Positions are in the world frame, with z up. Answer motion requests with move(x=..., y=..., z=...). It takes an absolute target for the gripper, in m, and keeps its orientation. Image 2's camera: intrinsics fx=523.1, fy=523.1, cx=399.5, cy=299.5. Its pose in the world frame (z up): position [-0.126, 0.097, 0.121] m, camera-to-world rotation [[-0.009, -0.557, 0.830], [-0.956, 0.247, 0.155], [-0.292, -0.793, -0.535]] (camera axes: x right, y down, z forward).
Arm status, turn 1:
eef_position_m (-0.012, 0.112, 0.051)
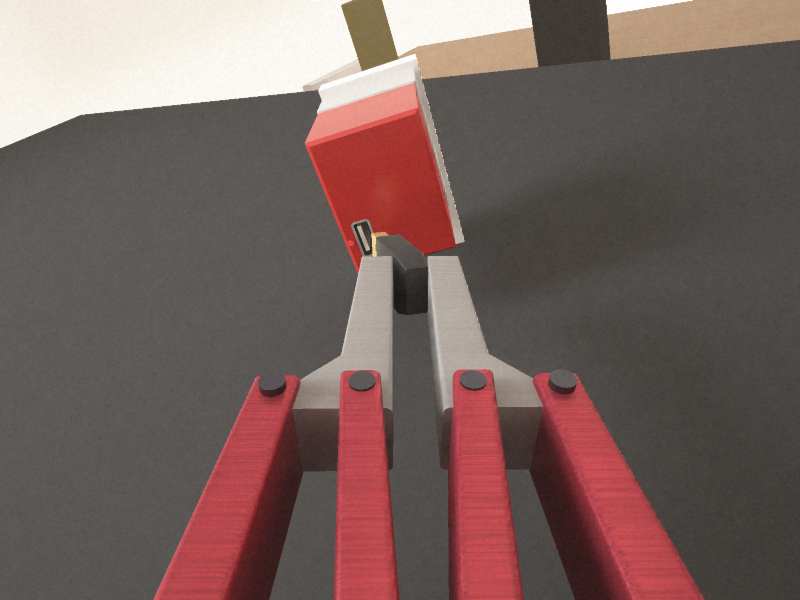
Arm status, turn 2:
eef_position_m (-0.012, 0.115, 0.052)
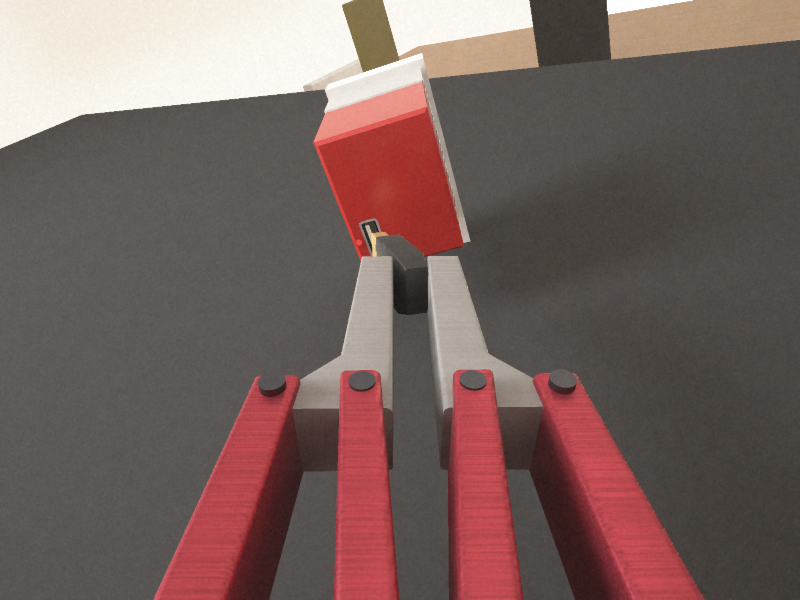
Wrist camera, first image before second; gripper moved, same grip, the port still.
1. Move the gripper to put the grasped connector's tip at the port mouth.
move(x=0.003, y=0.118, z=0.050)
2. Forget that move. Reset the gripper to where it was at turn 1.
move(x=-0.012, y=0.112, z=0.051)
